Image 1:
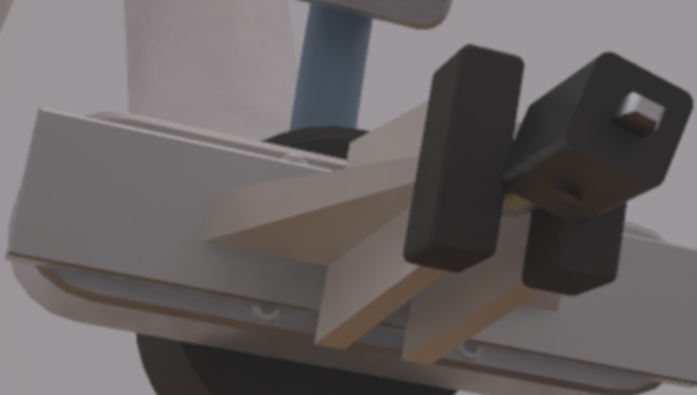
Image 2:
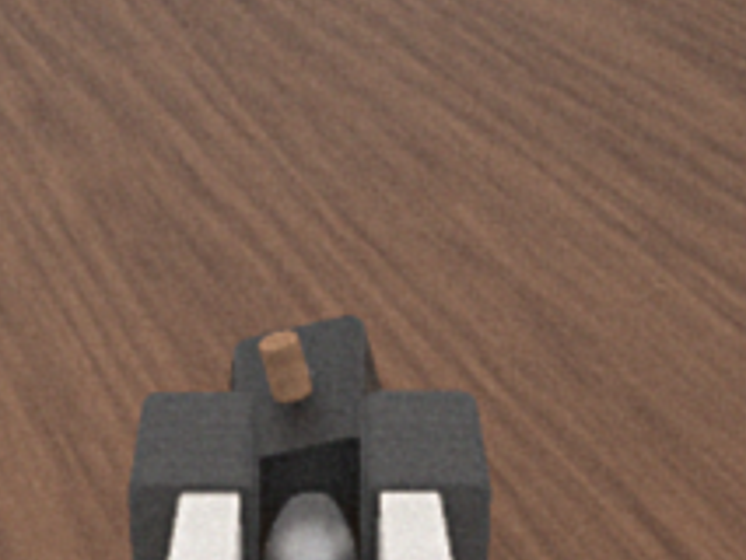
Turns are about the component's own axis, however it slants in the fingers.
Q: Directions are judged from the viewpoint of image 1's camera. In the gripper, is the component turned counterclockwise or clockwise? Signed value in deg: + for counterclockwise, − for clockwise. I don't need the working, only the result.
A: -14

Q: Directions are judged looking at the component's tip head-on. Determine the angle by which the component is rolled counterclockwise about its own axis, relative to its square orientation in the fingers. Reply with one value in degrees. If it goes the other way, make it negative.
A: -14

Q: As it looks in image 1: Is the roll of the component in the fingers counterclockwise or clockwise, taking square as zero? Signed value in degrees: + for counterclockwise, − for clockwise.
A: -14
